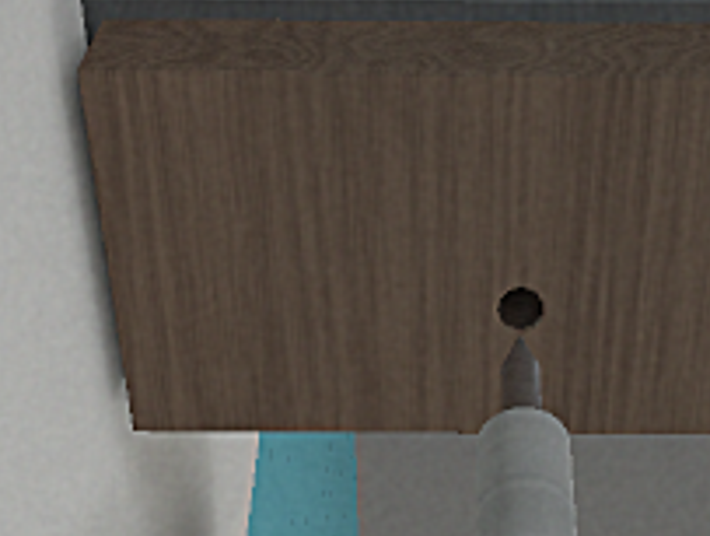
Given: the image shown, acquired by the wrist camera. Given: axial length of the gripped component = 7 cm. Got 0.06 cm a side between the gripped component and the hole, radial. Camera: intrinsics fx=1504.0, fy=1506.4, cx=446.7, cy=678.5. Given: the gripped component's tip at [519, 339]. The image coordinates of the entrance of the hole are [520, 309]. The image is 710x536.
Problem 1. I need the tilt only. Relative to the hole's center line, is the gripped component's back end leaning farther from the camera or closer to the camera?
farther
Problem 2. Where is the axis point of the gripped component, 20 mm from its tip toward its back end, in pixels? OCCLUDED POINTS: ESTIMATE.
[522, 425]
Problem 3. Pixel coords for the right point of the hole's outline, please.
[542, 307]
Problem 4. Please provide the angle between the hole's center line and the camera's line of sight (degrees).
28
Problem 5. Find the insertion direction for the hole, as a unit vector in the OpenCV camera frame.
[0.00, -0.66, 0.75]
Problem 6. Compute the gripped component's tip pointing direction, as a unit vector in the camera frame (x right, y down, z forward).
[0.02, -0.69, 0.72]
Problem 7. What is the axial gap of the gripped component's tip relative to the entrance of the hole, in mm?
8.2
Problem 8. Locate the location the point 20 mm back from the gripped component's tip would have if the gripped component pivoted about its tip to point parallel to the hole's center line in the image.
[525, 420]
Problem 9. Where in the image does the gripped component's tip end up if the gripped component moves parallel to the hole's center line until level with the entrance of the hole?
[517, 310]
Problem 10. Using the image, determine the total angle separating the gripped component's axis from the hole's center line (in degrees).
2
